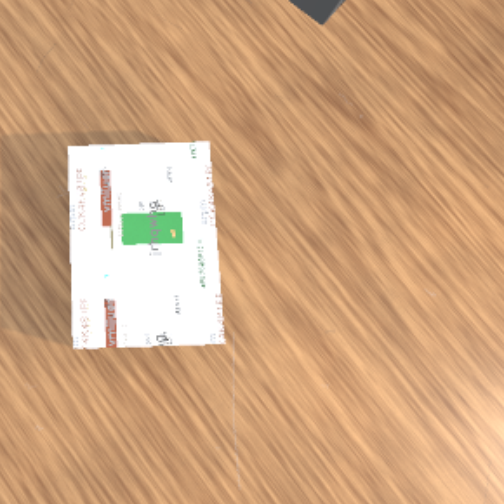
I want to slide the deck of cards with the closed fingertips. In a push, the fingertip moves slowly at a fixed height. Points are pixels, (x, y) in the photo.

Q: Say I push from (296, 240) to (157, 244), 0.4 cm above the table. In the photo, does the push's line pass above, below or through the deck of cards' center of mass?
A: Through it

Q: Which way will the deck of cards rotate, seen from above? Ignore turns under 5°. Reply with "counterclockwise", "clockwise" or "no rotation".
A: no rotation
